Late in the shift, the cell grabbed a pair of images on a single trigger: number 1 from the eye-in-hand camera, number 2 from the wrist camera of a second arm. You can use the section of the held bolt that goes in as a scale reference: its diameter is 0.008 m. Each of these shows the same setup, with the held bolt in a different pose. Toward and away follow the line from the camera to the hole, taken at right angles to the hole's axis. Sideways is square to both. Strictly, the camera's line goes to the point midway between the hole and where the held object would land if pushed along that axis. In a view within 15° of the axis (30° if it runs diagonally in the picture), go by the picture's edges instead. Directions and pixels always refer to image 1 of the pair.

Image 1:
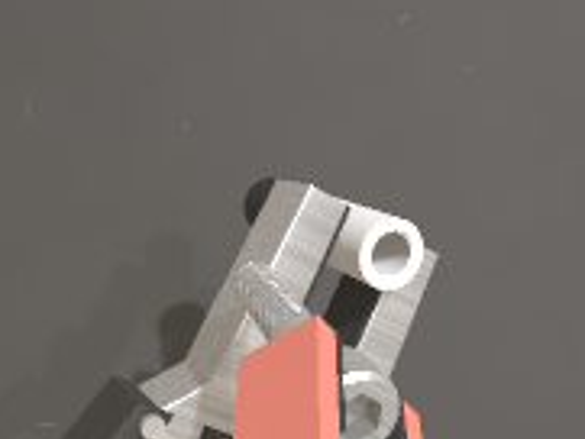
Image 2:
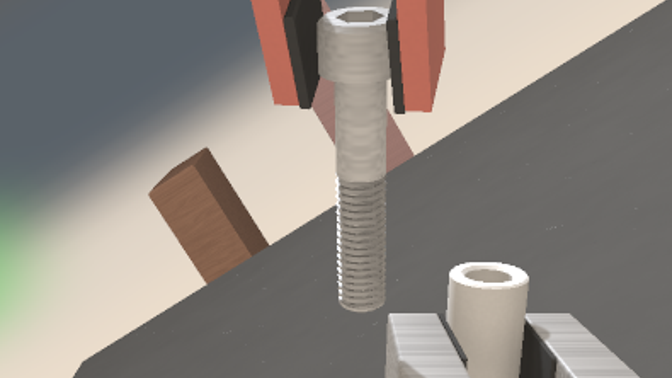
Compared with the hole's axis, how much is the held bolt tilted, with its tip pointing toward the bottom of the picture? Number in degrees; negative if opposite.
-9
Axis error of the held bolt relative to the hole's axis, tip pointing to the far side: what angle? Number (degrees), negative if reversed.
3
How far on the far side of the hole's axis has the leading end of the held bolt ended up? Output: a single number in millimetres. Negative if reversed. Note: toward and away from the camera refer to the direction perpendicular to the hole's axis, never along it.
-24.5
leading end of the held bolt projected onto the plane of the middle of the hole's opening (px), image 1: (252, 280)

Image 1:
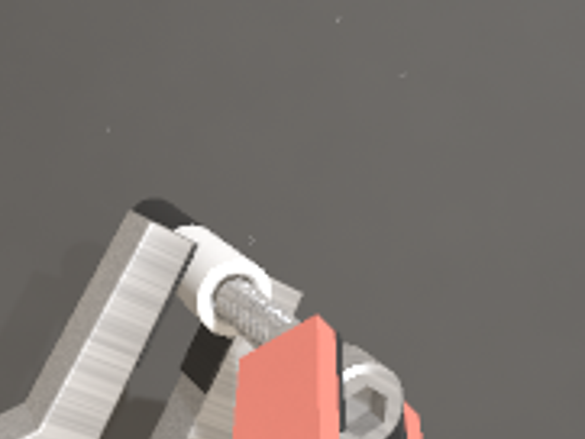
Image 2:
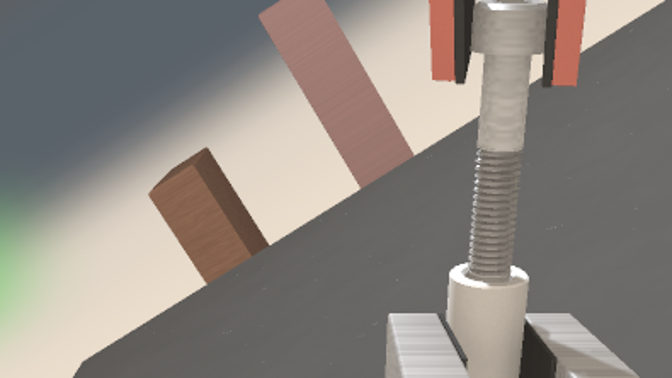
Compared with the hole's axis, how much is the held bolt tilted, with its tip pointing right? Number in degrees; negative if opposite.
0
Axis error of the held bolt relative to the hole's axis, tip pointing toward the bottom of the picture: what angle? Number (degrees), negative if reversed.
0
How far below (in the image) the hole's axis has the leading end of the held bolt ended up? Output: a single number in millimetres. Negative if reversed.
0.0
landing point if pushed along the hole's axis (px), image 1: (235, 299)

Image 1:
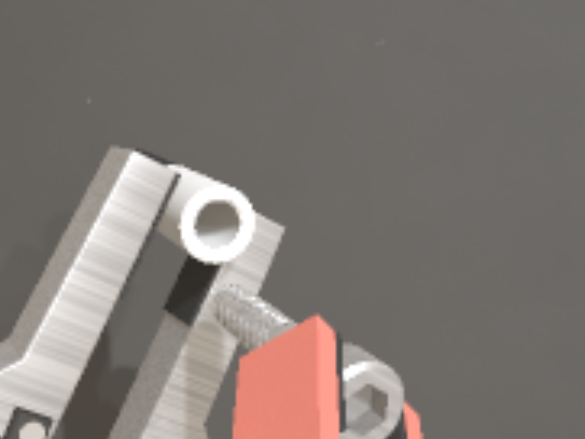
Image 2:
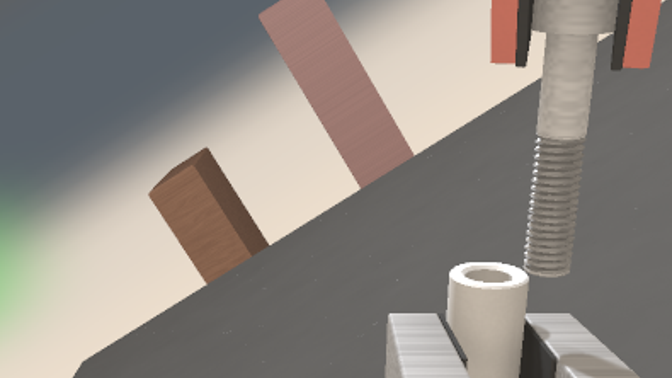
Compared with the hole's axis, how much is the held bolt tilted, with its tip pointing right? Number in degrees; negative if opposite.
0
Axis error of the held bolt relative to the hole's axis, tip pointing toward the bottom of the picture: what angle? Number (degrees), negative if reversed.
0
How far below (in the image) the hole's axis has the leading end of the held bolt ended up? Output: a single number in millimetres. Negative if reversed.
13.5
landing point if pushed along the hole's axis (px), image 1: (222, 297)

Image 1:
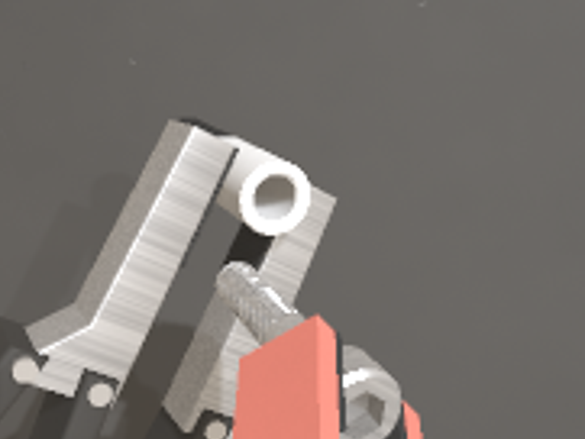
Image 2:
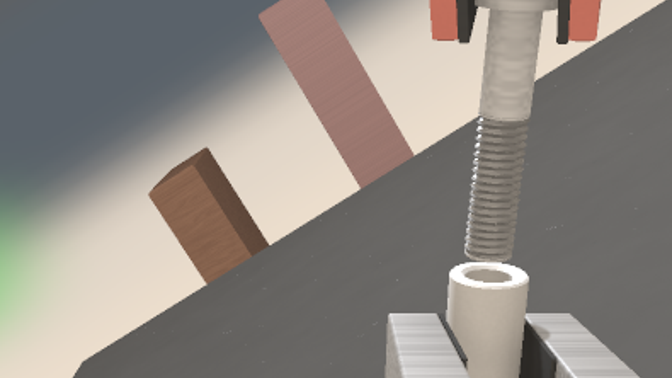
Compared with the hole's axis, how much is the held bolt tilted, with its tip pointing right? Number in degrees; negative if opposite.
0
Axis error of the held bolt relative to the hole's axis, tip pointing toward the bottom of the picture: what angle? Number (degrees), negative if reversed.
-3
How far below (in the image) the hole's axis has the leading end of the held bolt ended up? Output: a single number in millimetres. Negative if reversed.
11.8
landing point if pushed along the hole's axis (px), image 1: (219, 266)
